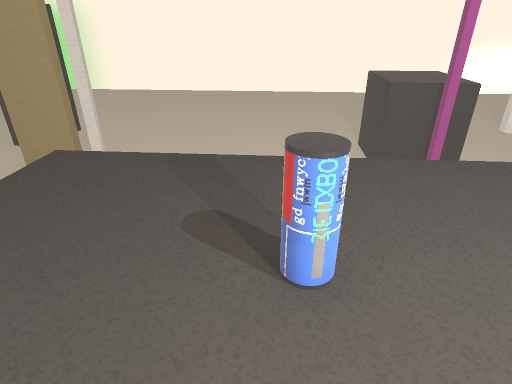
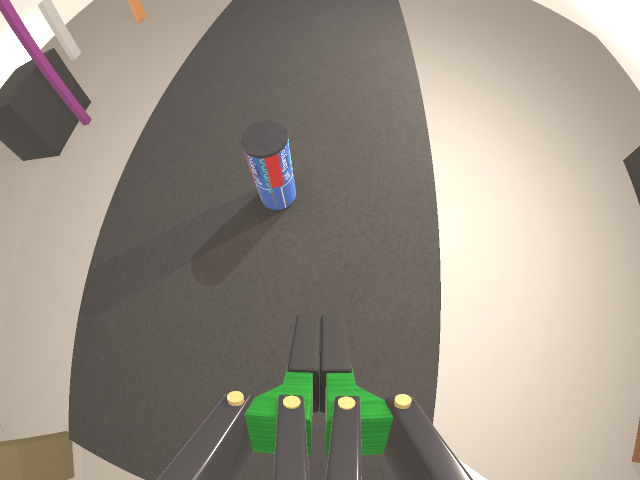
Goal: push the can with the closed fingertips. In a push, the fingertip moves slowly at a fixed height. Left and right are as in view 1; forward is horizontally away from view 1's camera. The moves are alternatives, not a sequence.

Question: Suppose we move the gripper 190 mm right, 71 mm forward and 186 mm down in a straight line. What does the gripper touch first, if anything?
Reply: The can

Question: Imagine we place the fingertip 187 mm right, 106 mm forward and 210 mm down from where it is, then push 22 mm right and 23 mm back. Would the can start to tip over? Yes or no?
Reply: No

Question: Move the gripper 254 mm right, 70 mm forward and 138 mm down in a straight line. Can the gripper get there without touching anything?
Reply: No.

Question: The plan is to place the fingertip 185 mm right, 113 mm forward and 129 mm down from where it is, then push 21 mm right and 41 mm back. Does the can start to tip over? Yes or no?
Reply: Yes
